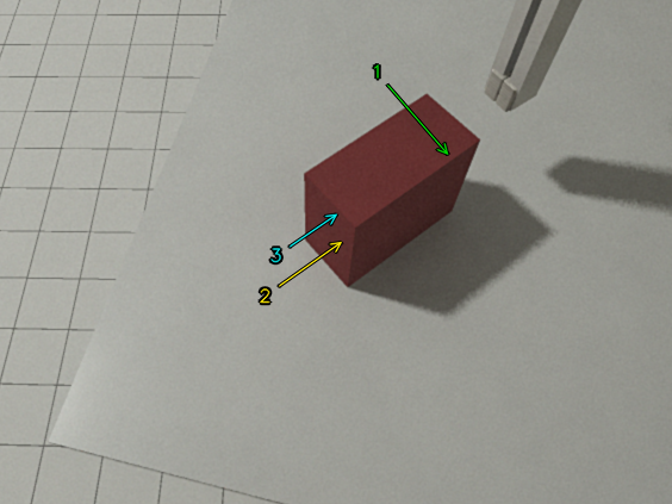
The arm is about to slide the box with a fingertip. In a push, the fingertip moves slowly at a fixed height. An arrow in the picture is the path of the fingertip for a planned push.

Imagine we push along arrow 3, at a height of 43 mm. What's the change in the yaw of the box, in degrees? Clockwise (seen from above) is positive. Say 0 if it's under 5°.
0
